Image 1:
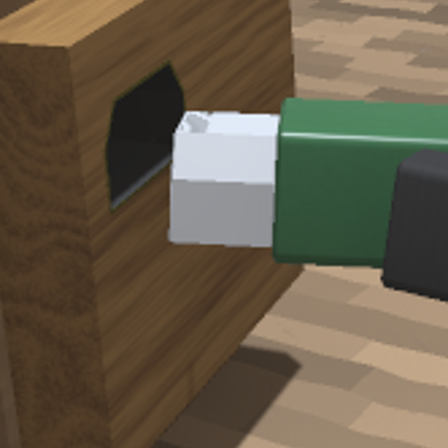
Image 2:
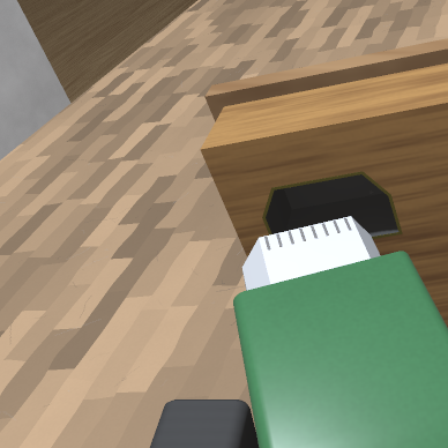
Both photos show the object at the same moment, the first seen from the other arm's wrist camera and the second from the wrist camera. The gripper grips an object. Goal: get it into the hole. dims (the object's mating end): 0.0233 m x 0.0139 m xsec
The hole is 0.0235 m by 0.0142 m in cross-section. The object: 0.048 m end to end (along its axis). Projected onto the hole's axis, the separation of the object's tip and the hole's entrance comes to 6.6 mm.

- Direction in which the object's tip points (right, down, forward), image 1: [-0.98, -0.05, 0.18]
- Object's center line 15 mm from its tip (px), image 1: [288, 176]
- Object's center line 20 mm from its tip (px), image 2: [337, 338]
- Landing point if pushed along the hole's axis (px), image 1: [136, 166]
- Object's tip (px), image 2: [308, 256]
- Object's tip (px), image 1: [178, 171]
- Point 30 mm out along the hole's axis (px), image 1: [348, 151]
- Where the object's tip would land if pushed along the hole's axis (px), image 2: [314, 232]

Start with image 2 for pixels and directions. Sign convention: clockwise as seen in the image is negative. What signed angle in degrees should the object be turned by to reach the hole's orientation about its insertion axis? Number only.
12.0

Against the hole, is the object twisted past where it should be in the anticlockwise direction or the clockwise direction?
clockwise
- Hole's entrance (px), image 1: [146, 130]
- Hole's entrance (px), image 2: [328, 213]

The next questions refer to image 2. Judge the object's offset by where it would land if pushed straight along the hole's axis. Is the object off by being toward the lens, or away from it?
Away from the lens, 5.2 mm.
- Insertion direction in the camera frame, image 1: [-0.85, -0.10, 0.51]

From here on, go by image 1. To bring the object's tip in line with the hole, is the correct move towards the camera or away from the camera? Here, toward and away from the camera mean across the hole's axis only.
Away
